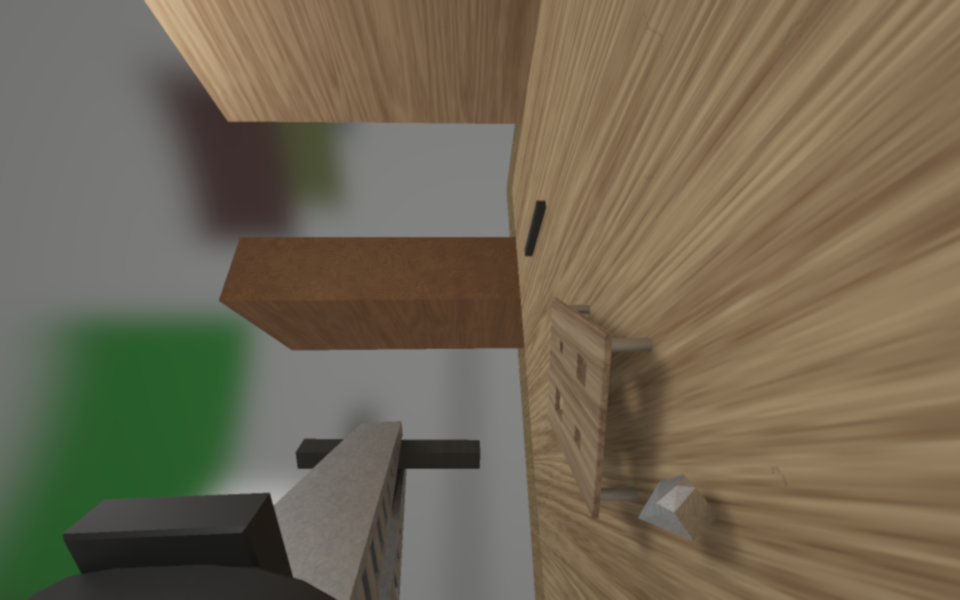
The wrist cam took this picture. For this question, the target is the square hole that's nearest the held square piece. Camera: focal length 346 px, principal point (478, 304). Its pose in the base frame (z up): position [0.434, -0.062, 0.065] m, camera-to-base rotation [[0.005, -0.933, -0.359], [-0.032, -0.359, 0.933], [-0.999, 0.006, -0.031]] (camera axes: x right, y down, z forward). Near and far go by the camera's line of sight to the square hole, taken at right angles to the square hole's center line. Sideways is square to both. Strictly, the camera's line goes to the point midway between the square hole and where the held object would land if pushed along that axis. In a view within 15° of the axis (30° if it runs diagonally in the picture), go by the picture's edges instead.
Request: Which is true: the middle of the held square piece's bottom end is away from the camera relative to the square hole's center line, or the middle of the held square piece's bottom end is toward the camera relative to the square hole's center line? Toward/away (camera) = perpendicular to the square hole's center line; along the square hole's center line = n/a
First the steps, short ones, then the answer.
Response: Leading end at (479, 454), square hole at (577, 437)
Gap along the axis ≈ 42.0 mm
Pushed straight in, it lands at (582, 452)
Its miss has a component of 3.6 px toward the camera
Scale that way ≈ 0.71 px/mm
Offset = 3.6 / 0.71 = 5.1 mm
So: toward
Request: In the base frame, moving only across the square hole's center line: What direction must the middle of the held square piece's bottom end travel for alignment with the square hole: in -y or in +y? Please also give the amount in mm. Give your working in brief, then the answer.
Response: Move down in the image ≈ -5.6 mm, along [-0.73, -0.69, 0.00]
Move away from the camera ≈ 5.1 mm, along [-0.69, 0.73, 0.00]
y: -5.6 × -0.69 + 5.1 × 0.73 = 7.6 mm
So: +y, 7.6 mm
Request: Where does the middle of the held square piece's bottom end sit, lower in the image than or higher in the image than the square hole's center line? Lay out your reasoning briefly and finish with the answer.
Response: Leading end at (479, 454), square hole at (577, 437)
Gap along the axis ≈ 42.0 mm
Pushed straight in, it lands at (582, 452)
Its miss has a component of 14.7 px down in the image
Scale that way ≈ 2.6 px/mm
Offset = 14.7 / 2.6 = 5.7 mm
So: lower
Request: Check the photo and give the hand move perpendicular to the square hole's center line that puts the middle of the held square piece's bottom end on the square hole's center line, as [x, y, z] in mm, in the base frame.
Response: [0.6, 7.6, 0.0]
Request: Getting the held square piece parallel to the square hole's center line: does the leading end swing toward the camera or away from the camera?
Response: toward
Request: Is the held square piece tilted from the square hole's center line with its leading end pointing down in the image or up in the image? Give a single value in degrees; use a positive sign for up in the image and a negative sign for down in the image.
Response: -1
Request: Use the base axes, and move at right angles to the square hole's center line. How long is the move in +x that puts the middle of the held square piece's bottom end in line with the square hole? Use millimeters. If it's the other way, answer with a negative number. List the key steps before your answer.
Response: Move down in the image ≈ -5.6 mm, along [-0.73, -0.69, 0.00]
Move away from the camera ≈ 5.1 mm, along [-0.69, 0.73, 0.00]
x: -5.6 × -0.73 + 5.1 × -0.69 = 0.6 mm
So: +0.6
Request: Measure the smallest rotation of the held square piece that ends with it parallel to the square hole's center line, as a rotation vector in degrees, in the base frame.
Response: [-1, -3, 0]
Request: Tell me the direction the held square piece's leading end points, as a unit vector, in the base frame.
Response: [-0.04, 0.01, -1.00]
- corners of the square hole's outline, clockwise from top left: (574, 424), (580, 434), (579, 451), (574, 440)
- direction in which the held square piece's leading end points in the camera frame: [1.00, 0.03, 0.06]
